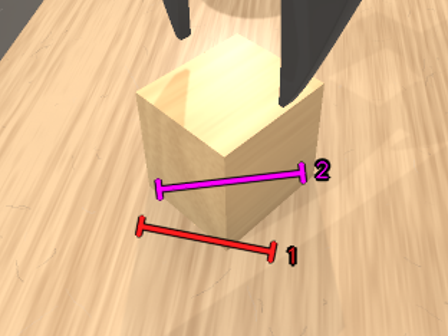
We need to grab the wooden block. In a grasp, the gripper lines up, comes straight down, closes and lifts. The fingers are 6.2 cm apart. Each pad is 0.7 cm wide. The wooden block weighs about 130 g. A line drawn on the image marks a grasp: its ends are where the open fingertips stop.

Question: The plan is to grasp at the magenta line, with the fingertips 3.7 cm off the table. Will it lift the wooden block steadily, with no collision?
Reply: No.
